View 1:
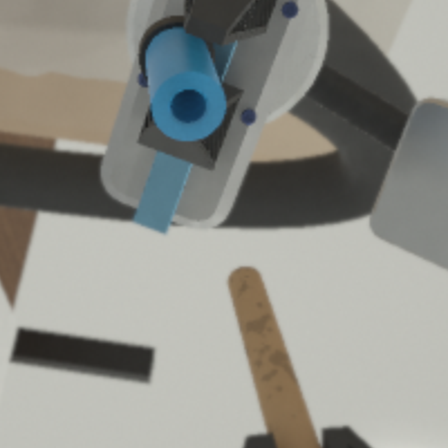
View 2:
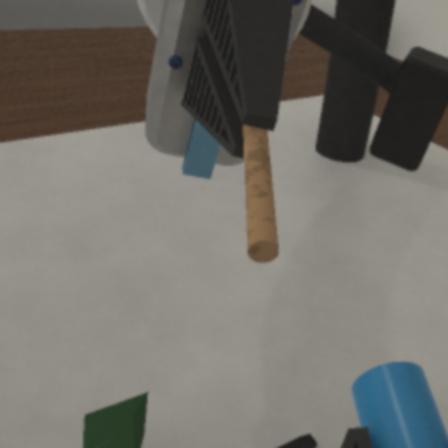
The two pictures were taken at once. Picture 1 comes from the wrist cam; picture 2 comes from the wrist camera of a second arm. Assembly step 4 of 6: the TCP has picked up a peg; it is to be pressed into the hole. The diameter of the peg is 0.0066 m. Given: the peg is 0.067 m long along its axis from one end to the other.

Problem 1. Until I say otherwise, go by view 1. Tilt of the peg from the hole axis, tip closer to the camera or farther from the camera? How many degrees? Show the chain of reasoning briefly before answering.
If it were straight, the peg would be seen about 37° from end-on
It's seen about 33° from end-on
Its back end leans 37 - 33 = 4° closer to the camera, so its tip points farther from the camera
Answer: 4 degrees farther
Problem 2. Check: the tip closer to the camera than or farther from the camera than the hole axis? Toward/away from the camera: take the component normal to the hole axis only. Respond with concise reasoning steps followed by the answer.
View 1: tip at (244, 281), hole at (188, 107)
View 2: tip at (263, 252), hole at (387, 383)
Let g be the gap along the axis, d the offset away from view 1's camera, and s the offset to the right in view 1
s ≈ 2.1 mm
In view 1 it looks 34.2 mm out along the axis: 0.4 g + 0.92 d - 0.02 s = 34.2
In view 2 it looks 32.5 mm out along the axis: 0.88 g + 0.35 d + 0.33 s = 32.5
Solving: g = 25.8 mm, d = 26.0 mm
Answer: farther
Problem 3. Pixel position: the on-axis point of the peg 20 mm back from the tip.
(264, 345)
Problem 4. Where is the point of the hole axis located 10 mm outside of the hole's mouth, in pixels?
(193, 127)
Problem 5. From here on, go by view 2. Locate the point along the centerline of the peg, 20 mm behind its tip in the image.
(259, 193)
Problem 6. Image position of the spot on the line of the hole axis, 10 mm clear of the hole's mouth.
(375, 342)
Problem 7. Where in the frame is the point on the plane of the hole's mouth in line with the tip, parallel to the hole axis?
(280, 355)
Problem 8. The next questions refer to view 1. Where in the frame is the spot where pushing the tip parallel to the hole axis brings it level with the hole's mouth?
(225, 210)
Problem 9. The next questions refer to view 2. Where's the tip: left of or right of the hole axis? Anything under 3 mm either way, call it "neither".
left
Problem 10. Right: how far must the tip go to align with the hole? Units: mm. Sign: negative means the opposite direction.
18.3
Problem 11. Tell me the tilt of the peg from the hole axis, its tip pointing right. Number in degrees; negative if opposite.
-4
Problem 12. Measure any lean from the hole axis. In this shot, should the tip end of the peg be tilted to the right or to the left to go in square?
It should be tilted to the right.
